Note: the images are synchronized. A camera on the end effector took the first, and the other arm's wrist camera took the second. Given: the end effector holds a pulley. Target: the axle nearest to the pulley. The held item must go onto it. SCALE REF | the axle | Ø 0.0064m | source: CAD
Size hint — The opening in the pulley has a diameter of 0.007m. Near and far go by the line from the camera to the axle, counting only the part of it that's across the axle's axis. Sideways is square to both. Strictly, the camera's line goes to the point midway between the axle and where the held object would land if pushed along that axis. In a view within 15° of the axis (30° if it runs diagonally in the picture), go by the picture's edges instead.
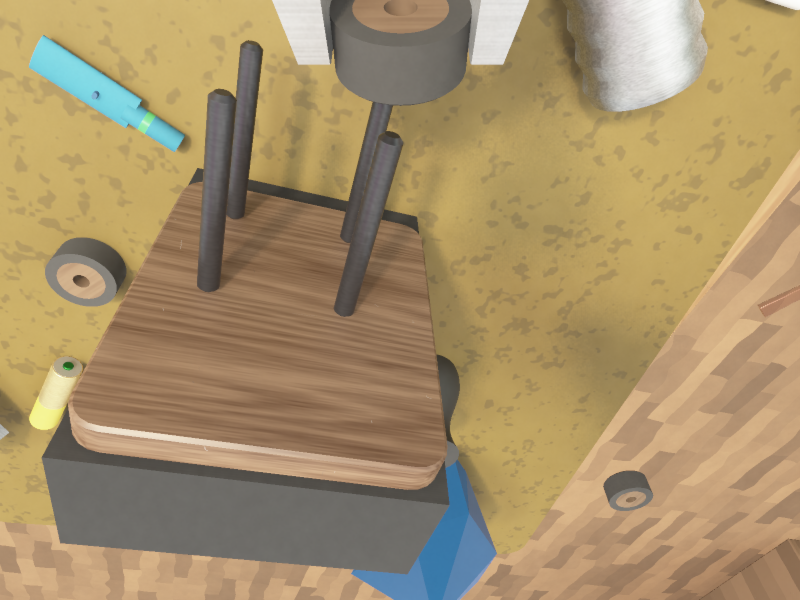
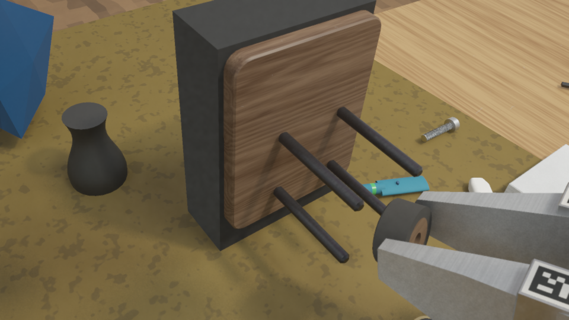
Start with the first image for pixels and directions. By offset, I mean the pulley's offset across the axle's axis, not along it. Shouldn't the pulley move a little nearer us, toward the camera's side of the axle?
Yes

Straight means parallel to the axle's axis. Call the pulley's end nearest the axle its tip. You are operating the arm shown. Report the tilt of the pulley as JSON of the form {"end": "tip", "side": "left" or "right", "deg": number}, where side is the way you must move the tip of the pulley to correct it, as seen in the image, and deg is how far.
{"end": "tip", "side": "left", "deg": 13.4}

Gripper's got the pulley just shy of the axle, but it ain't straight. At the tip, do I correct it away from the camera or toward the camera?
Toward

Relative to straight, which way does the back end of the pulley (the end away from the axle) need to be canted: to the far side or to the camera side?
Far side

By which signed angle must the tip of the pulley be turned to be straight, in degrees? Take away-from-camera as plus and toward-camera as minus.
-17.5°

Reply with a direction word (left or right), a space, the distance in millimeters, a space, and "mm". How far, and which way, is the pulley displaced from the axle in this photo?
left 2 mm

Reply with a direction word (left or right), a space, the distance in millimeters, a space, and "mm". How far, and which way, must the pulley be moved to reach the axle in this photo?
right 2 mm
